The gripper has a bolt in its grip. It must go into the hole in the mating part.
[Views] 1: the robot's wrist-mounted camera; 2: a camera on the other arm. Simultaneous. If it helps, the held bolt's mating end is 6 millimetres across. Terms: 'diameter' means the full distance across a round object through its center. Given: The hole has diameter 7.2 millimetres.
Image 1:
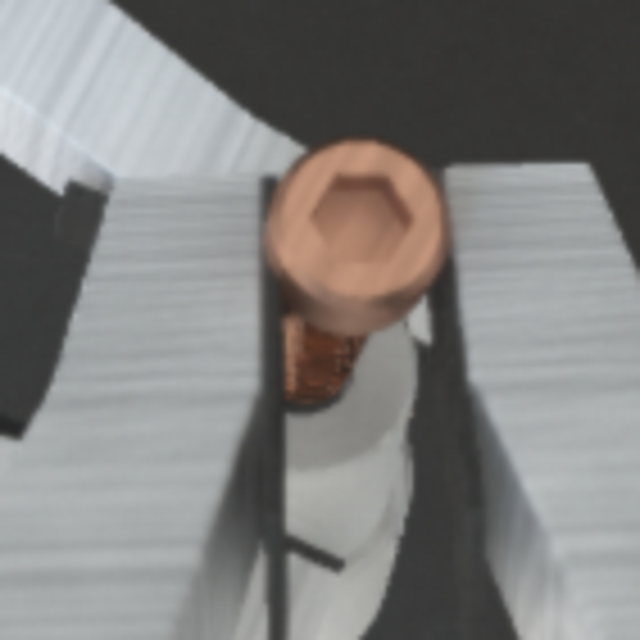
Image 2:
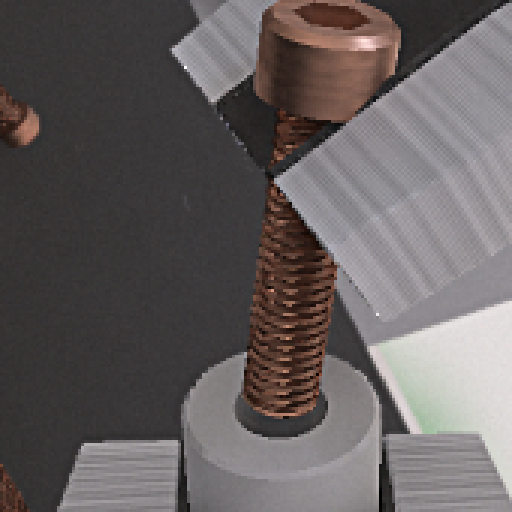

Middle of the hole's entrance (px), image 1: (300, 360)
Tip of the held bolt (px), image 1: (306, 358)
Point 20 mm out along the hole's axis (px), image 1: (319, 219)
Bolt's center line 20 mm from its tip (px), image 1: (340, 273)
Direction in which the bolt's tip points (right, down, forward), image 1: [-0.10, 0.43, 0.90]
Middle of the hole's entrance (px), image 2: (280, 406)
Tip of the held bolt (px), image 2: (279, 397)
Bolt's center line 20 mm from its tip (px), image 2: (312, 160)
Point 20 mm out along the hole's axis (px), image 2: (273, 183)
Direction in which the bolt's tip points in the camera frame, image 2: [-0.12, 0.88, 0.47]
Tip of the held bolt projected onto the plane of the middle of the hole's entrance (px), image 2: (279, 403)
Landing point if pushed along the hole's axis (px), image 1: (305, 362)

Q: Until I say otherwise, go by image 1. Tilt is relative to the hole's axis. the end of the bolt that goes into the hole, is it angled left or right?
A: left

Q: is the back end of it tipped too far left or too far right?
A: right

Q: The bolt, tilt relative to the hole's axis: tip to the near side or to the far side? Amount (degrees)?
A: Far side, 9°

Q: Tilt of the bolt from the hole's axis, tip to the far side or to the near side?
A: Far side
